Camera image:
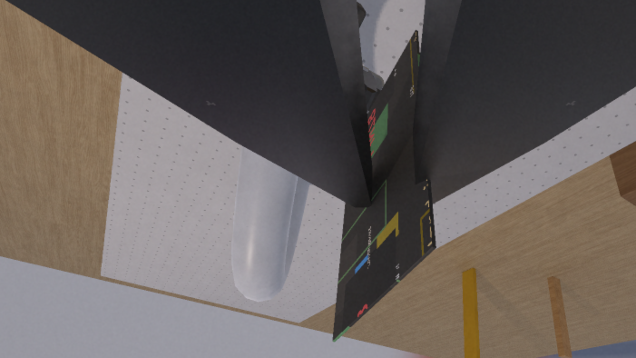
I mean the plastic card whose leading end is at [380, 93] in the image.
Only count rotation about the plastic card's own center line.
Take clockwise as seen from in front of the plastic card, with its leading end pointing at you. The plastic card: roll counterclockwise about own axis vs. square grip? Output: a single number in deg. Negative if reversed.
28
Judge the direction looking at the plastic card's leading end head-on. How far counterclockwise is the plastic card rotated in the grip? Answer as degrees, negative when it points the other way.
28
